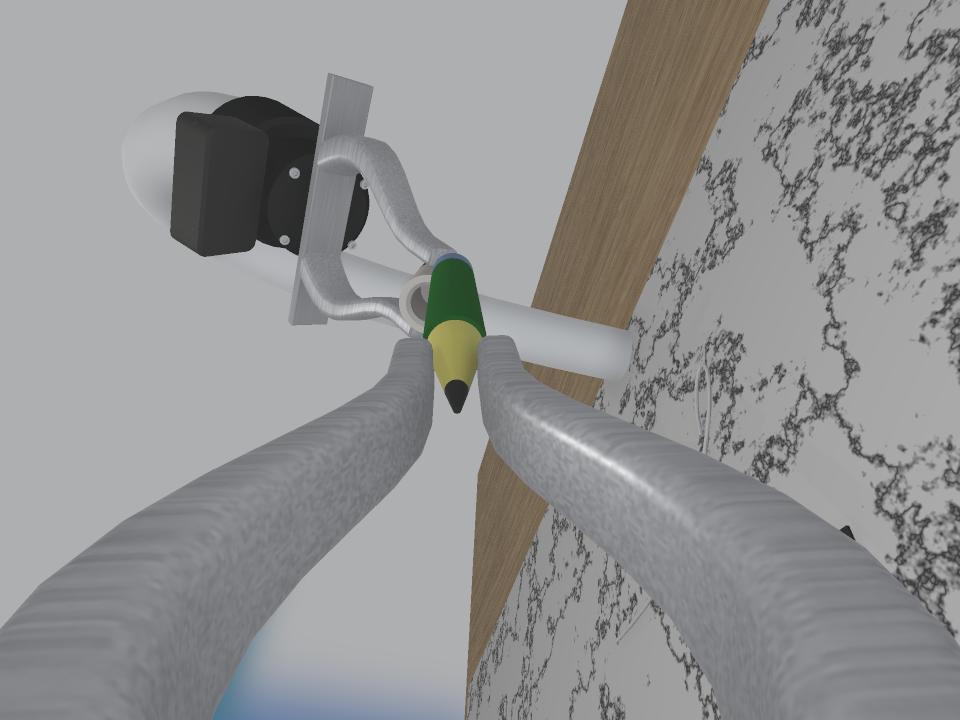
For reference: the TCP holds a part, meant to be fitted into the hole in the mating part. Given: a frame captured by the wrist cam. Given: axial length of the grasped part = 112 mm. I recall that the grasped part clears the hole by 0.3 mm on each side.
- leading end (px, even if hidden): (452, 273)
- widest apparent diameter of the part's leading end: 36 px
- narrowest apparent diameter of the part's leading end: 35 px
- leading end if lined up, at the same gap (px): (425, 311)
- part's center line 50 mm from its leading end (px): (453, 310)
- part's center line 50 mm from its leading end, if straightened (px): (423, 319)
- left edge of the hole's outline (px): (409, 304)
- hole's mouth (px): (429, 305)

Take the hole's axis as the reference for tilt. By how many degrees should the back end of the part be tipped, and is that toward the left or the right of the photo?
10°, toward the left.

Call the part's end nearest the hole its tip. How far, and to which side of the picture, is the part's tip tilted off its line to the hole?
10° to the left
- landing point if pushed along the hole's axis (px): (455, 268)
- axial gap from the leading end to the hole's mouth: 7.6 mm

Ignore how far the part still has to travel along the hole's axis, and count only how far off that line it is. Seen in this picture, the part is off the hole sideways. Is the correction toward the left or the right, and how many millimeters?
Toward the left, 10.6 mm

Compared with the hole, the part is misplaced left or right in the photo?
Right

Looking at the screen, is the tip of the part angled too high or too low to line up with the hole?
Too low

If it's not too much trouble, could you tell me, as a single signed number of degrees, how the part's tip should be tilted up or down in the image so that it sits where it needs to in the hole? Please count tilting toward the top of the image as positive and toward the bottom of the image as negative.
+3°
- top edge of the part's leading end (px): (452, 255)

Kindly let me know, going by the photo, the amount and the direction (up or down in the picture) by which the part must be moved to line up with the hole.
Down, 15.1 mm

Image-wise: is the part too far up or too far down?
Too far up
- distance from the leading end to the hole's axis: 18.4 mm
